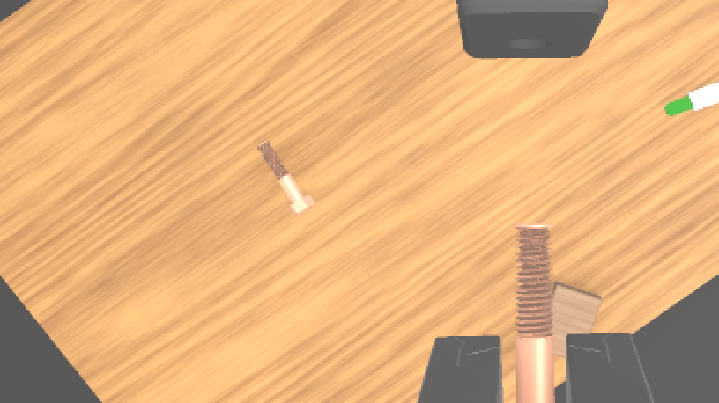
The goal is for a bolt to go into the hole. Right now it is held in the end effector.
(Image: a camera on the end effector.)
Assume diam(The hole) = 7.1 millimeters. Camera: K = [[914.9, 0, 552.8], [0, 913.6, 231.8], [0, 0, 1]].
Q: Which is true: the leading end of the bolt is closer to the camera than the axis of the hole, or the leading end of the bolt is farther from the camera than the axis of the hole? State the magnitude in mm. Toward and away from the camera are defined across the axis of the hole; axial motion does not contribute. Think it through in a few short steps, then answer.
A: Tip at (533, 224), hole at (529, 43)
Gap along the axis ≈ 28.3 mm
Pushed straight in, it lands at (529, 37)
Its miss has a component of 6.8 px closer to the camera
Scale that way ≈ 1.34 px/mm
Offset = 6.8 / 1.34 = 5.1 mm
=> 5.1 mm closer
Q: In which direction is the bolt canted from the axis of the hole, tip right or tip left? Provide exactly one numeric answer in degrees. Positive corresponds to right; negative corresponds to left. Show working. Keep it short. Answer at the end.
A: Tip at (533, 224)
20 mm back along its center line: (534, 357)
If it were straight, that would be at (536, 357)
The difference has a component of 1.4 px left
At about 6.63 px/mm, that's 1.4 / 6.63 = 0.2 mm
Its rear end leans asin(0.2 / 20) = 1° that way, so its tip points right
=> 1
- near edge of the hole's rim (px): (529, 39)
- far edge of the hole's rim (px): (529, 48)
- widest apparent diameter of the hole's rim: 46 px
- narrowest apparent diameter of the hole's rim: 9 px
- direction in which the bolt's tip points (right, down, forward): [-0.01, -1.00, 0.00]
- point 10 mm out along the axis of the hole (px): (530, 107)
